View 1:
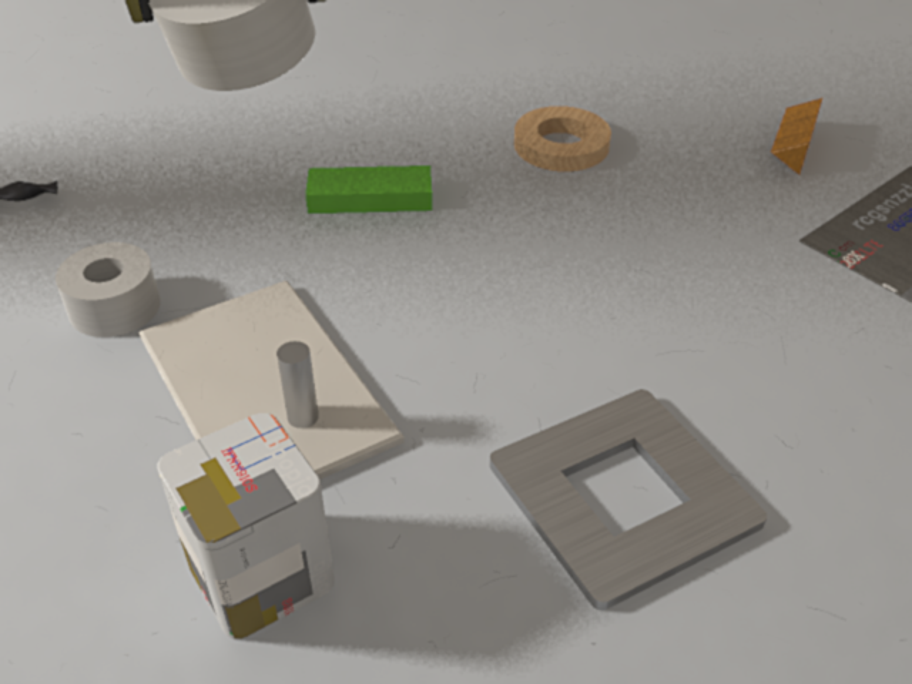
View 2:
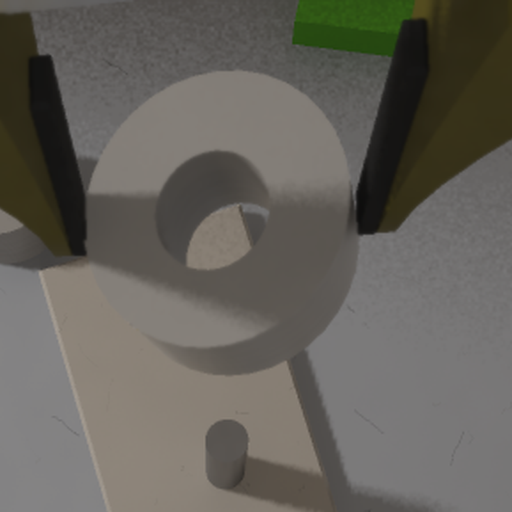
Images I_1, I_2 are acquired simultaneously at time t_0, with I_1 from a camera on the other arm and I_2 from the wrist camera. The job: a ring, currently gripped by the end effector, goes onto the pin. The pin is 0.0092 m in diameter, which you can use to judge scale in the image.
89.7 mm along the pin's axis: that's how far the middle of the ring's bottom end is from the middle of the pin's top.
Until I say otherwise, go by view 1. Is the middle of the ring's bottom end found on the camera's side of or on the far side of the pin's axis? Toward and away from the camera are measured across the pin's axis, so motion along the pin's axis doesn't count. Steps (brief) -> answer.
View 1: leading end at (247, 46), pin at (293, 352)
View 2: leading end at (236, 255), pin at (226, 440)
Let g be the gap along the axis, d the offset away from view 1's camera, and s the offset to the right in view 1
s ≈ 0.1 mm
In view 1 it looks 65.2 mm out along the axis: 0.73 g + 0.68 d = 65.2
In view 2 it looks 22.7 mm out along the axis: 0.26 g + 0.96 d + 0.02 s = 22.7
Solving: g = 90.0 mm, d = -0.7 mm
So: camera's side
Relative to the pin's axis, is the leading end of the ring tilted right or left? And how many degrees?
11° right
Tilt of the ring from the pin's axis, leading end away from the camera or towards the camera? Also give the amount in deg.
8° away
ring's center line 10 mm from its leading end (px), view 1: (231, 4)
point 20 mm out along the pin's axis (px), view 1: (284, 296)
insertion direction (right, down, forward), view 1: [-0.01, 0.73, 0.68]
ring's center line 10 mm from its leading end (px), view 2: (221, 229)
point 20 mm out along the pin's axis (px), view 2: (228, 412)
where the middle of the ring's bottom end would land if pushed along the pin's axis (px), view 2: (227, 445)
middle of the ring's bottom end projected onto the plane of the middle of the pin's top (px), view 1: (293, 354)
